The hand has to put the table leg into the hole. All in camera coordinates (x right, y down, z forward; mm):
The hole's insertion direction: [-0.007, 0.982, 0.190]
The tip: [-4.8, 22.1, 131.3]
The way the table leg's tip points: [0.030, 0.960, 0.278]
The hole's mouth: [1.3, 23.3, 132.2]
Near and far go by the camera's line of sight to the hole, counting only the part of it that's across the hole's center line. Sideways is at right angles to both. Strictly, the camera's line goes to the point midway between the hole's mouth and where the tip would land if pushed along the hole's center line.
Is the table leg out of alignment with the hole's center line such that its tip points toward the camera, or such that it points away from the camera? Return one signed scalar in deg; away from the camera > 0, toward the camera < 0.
5

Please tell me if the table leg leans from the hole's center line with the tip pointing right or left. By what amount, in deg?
Right, 2 deg

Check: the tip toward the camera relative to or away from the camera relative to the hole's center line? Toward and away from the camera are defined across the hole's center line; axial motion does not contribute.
Toward

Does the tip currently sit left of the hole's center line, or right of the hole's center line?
Left
